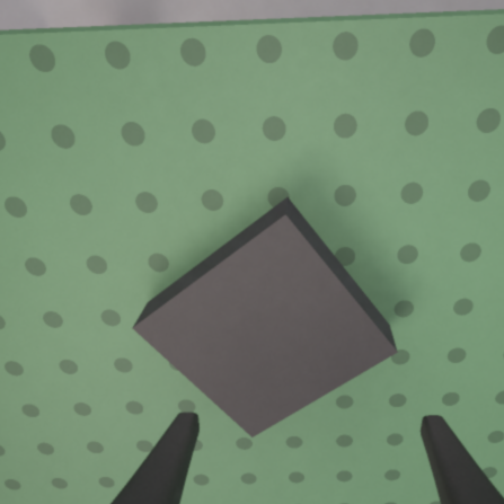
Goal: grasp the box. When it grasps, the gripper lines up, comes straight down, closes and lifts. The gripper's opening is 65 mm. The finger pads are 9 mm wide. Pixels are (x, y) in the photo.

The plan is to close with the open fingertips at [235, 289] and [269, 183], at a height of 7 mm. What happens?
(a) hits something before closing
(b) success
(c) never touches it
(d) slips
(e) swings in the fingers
a
